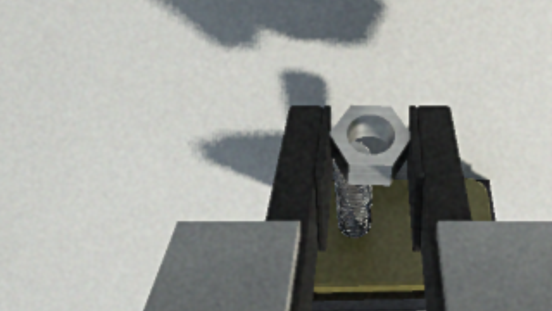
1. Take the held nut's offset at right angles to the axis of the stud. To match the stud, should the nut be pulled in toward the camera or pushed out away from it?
Pushed out
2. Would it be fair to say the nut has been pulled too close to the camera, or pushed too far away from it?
pulled
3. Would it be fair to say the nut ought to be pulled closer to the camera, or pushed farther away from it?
pushed
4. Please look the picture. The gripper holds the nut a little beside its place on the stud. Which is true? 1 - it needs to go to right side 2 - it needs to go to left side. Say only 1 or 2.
2
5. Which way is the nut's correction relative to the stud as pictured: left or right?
Left
